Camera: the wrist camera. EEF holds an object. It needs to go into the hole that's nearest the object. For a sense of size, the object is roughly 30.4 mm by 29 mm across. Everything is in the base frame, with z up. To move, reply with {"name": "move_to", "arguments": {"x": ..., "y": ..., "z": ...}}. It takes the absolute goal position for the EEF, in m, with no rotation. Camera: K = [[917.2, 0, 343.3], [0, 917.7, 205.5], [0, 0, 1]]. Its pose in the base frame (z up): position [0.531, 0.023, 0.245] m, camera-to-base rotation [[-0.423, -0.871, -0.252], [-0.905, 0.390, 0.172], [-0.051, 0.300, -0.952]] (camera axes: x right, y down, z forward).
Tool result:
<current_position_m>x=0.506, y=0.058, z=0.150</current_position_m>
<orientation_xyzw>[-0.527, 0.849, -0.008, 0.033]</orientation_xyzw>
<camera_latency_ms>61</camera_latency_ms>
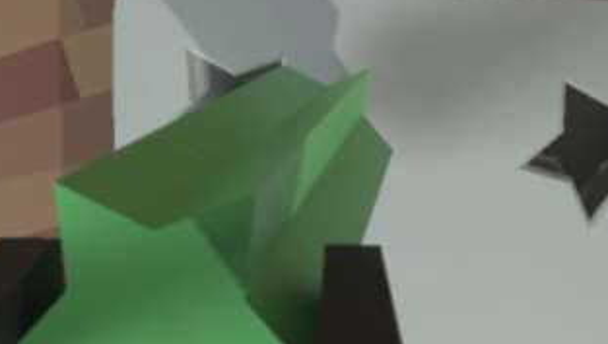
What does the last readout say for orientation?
[-0.527, 0.849, -0.008, 0.033]

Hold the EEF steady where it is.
{"name": "move_to", "arguments": {"x": 0.506, "y": 0.058, "z": 0.150}}

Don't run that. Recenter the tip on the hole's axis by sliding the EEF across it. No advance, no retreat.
{"name": "move_to", "arguments": {"x": 0.514, "y": 0.079, "z": 0.150}}
